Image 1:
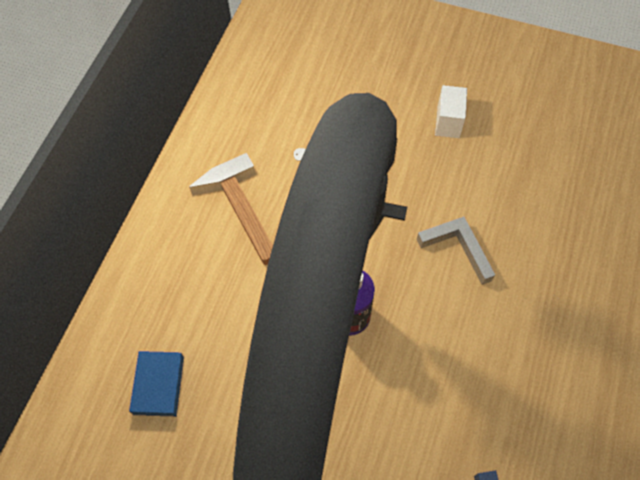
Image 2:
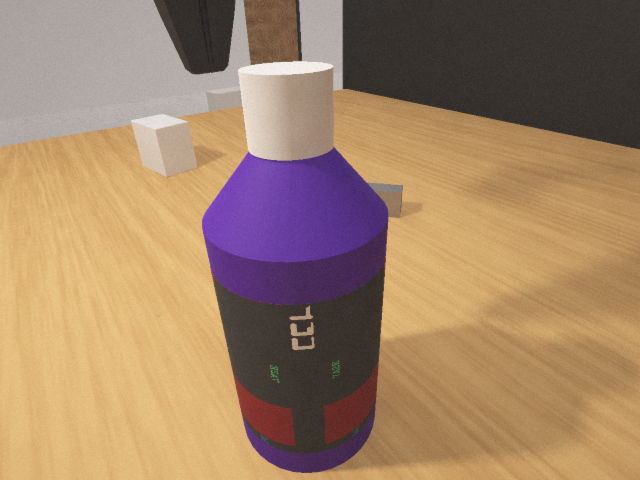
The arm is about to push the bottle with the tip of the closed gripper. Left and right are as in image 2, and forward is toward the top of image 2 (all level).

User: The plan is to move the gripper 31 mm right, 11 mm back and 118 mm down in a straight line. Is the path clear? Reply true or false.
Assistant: false
